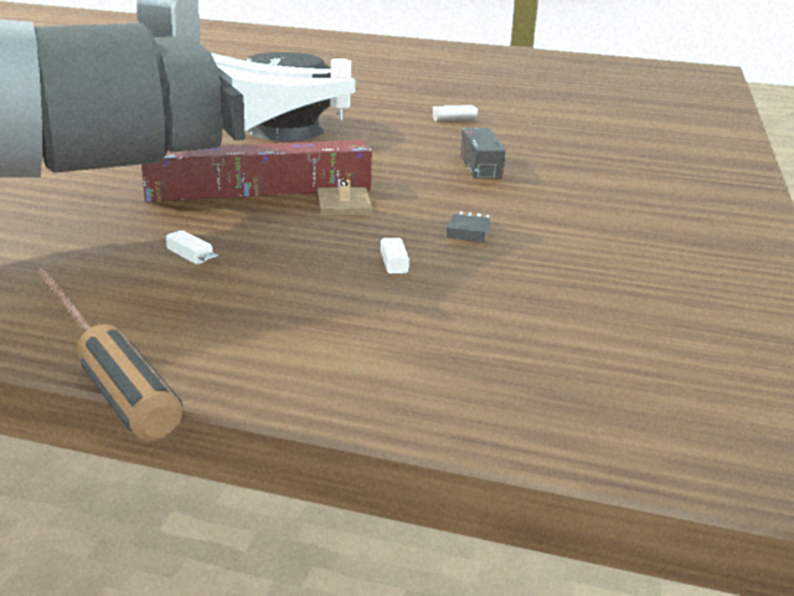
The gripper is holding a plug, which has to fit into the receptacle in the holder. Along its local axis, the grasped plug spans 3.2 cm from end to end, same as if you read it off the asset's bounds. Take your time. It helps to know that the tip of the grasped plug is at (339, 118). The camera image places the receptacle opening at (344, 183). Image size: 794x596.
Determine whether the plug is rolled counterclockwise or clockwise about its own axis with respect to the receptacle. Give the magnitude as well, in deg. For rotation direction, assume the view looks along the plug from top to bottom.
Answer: Unclear from this view: probably between 13° counterclockwise and 53° counterclockwise. A closer look or another angle would help.
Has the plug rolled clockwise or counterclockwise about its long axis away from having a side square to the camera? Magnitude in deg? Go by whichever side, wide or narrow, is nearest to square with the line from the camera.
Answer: Unclear from this view: probably between 8° clockwise and 32° counterclockwise. A closer look or another angle would help.
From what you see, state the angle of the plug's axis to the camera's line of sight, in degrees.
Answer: 79
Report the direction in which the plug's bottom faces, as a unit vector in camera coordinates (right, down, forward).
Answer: [-0.06, 0.92, 0.38]
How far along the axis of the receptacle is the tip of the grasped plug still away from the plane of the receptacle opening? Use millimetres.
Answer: 38.6 mm
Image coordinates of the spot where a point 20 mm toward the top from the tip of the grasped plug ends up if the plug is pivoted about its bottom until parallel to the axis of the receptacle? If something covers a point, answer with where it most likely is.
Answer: (339, 83)
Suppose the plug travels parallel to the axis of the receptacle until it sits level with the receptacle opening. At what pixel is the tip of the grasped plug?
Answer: (338, 183)
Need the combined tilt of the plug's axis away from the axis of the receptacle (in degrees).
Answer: 4
